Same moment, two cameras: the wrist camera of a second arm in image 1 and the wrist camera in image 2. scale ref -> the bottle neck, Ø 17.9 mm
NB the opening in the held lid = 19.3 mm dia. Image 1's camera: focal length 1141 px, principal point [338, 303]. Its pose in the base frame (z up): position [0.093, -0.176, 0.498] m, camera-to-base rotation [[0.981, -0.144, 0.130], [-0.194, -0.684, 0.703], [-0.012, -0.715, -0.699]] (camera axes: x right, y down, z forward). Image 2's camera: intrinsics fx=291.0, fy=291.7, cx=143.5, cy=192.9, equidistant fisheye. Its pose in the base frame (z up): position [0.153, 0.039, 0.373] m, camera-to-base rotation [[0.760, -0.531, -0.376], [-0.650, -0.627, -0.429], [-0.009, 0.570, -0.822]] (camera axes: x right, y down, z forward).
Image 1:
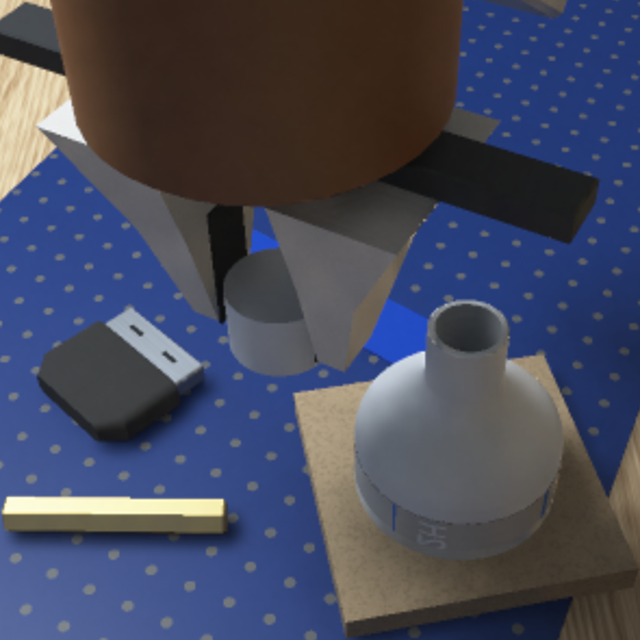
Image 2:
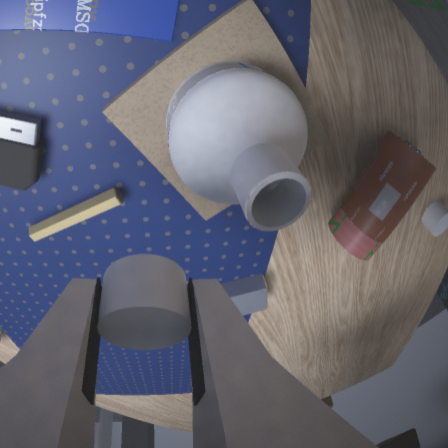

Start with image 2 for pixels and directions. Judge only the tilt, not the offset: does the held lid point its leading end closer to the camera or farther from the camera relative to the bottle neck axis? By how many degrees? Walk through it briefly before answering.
Leading end at [144, 281]
10 mm back along its center line: [144, 312]
If it were straight, that would be at [144, 312]
The difference has a component of 0.0 px farther from the camera
At about 2.31 px/mm, that's 0.0 / 2.31 = 0.0 mm
Its back end leans asin(0.0 / 10) = 0° that way
Answer: 0 degrees
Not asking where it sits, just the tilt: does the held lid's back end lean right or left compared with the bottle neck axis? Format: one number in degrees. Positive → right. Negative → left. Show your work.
Leading end at [144, 281]
10 mm back along its center line: [144, 312]
If it were straight, that would be at [144, 312]
The difference has a component of 0.0 px left
At about 3.88 px/mm, that's 0.0 / 3.88 = 0.0 mm
Its back end leans asin(0.0 / 10) = 0° that way
Answer: 0
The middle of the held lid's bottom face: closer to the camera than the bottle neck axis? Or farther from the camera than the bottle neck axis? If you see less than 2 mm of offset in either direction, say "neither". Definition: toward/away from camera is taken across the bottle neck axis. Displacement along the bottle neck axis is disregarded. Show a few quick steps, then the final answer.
Image 2: leading end at [144, 281], bottle neck at [279, 204]
Image 1: leading end at [282, 337], bottle neck at [468, 327]
Let g be the gap along the axis, d the offset away from image 2's camera, and s the offset to the right in image 2
s ≈ -38.1 mm
In image 2 it looks 0.4 mm out along the axis: 0.7 g + 0.66 d + 0.27 s = 0.4
In image 1 it looks -6.0 mm out along the axis: 0.7 g - 0.71 d - 0.04 s = -6.0
Solving: g = 2.7 mm, d = 13.3 mm
Answer: Farther
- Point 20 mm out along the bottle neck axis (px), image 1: [475, 259]
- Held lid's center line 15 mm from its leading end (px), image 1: [278, 286]
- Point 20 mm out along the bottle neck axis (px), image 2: [312, 266]
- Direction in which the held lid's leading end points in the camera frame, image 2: [0.01, -0.57, 0.82]
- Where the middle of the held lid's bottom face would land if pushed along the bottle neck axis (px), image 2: [144, 273]
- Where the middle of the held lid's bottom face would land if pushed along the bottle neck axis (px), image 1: [282, 346]
